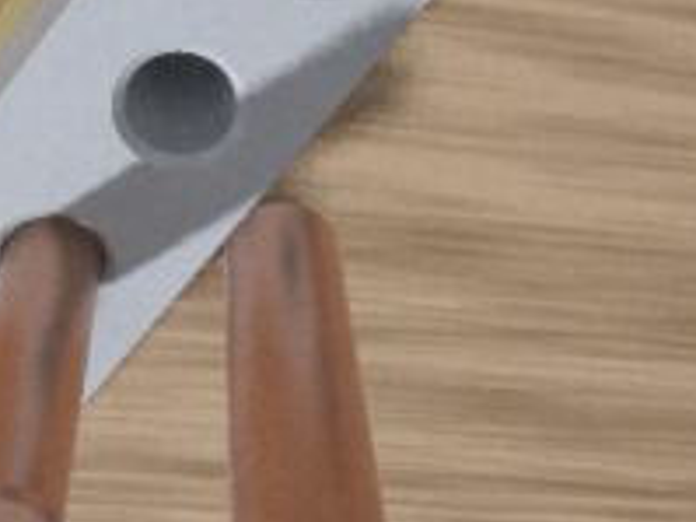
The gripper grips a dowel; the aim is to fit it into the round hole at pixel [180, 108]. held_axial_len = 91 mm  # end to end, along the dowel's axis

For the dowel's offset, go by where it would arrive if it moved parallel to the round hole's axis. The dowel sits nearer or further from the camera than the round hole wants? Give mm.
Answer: Further, 8.0 mm.
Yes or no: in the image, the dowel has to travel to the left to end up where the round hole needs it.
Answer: Yes
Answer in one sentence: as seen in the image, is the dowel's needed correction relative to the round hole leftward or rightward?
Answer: Its needed correction is leftward.
